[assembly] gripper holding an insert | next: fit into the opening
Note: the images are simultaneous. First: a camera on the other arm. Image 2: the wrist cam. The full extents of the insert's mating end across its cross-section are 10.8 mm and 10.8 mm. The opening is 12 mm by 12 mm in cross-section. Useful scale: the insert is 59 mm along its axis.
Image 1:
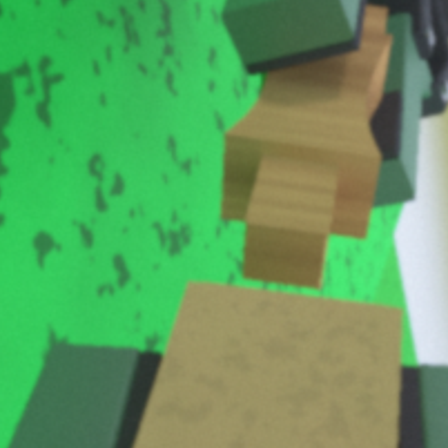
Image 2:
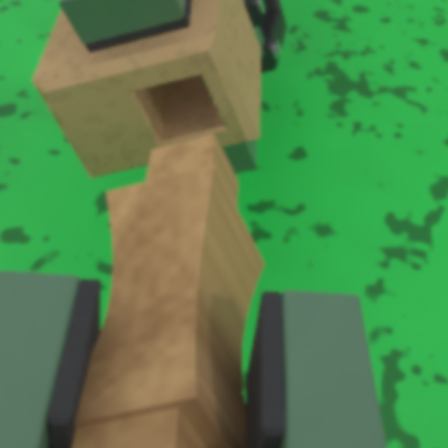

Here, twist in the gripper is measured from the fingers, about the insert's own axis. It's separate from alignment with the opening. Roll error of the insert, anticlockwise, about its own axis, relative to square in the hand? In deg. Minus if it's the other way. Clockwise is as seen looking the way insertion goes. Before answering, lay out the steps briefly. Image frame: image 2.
Across its tip, its midline runs from [166, 171] to [225, 155]
Square in the fingers, that would run from [163, 160] to [227, 166]
So it's rolled about 25° anticlockwise
=> 25
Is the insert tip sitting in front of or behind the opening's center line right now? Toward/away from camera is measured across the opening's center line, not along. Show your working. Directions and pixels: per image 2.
Image 2: tip at [195, 163], opening at [179, 111]
Image 1: tip at [283, 257], opening at [289, 343]
Let g be the gap along the axis, d the offset away from image 2's camera, and s the offset to the right in image 2
s ≈ 3.7 mm
In image 2 it looks 8.0 mm out along the axis: 0.66 g + 0.75 d - 0.02 s = 8.0
In image 1 it looks 10.3 mm out along the axis: 0.79 g - 0.29 d + 0.53 s = 10.3
Solving: g = 11.0 mm, d = 1.1 mm
=> behind
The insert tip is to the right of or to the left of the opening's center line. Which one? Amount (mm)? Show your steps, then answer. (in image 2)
Tip at [195, 163], opening at [179, 111]
Gap along the axis ≈ 10.9 mm
Pushed straight in, it lands at [200, 118]
Its miss has a component of 21.3 px to the right
Scale that way ≈ 5.8 px/mm
Offset = 21.3 / 5.8 = 3.7 mm
=> 3.7 mm right
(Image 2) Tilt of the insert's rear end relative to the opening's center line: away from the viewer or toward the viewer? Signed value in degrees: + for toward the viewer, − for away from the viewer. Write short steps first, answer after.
Tip at [195, 163]
30 mm back along its center line: [177, 333]
If it were straight, that would be at [177, 333]
The difference has a component of 0.0 px away from the viewer
At about 4.82 px/mm, that's 0.0 / 4.82 = 0.0 mm
Its rear end leans asin(0.0 / 30) = 0° that way
=> 0
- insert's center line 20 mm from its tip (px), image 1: [304, 158]
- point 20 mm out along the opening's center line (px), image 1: [310, 226]
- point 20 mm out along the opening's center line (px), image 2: [167, 199]
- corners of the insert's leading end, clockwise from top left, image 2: [153, 148], [214, 133], [236, 177], [177, 192]
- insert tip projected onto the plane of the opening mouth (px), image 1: [269, 325]
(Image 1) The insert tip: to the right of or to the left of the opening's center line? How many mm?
2.8 mm left
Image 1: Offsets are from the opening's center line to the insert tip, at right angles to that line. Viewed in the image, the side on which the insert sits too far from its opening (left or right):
Left
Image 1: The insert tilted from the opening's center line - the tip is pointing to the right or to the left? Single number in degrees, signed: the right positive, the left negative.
0
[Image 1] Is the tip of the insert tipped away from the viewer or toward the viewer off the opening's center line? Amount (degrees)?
0°
